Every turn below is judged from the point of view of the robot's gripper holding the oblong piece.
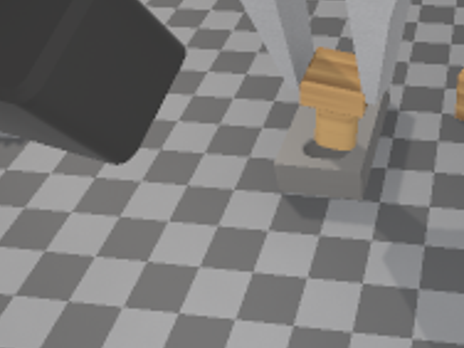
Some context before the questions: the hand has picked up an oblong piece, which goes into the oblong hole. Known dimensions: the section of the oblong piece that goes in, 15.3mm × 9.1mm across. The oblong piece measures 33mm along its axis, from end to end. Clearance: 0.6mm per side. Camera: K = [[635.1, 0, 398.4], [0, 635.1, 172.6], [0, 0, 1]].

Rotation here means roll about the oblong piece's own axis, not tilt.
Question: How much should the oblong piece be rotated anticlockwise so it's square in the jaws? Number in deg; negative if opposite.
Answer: -13

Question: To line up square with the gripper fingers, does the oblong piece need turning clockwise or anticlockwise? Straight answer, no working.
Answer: clockwise
